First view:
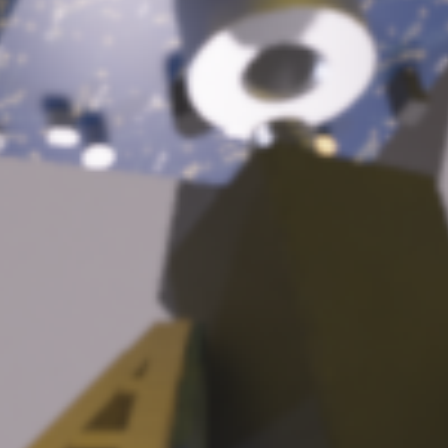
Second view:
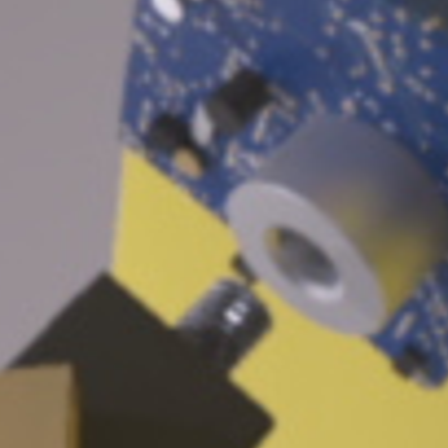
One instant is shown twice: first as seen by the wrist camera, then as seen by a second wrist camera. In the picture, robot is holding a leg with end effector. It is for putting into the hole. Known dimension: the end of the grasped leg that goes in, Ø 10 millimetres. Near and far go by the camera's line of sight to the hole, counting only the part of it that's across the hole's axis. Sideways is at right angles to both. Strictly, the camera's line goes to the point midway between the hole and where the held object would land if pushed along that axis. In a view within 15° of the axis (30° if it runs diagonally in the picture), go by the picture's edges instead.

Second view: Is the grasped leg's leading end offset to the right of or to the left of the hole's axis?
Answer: left
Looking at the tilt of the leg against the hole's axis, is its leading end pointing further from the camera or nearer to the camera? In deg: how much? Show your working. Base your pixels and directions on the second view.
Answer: Leading end at [246, 303]
20 mm back along its center line: [142, 412]
If it were straight, that would be at [142, 412]
The difference has a component of 0.0 px further from the camera
At about 2.51 px/mm, that's 0.0 / 2.51 = 0.0 mm
Its back end leans asin(0.0 / 20) = 0° that way
Final answer: 0 degrees
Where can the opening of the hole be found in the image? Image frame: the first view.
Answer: [283, 74]
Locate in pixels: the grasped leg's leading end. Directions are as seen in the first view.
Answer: [279, 136]
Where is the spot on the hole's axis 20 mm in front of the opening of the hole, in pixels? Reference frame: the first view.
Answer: [313, 187]
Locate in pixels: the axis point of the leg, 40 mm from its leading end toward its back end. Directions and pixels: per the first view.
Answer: [344, 396]
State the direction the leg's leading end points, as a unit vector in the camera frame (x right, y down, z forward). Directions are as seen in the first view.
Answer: [-0.19, -0.86, 0.48]
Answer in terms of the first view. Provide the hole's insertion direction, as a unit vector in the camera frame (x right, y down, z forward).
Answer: [-0.19, -0.86, 0.48]
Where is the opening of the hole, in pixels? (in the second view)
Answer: [302, 263]
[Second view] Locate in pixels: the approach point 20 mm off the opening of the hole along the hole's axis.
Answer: [204, 366]
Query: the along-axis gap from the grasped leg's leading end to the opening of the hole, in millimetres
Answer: 10.7 mm
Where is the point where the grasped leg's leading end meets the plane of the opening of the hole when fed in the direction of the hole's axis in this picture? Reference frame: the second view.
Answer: [298, 249]
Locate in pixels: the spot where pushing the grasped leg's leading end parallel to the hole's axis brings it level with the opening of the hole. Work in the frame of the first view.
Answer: [264, 77]
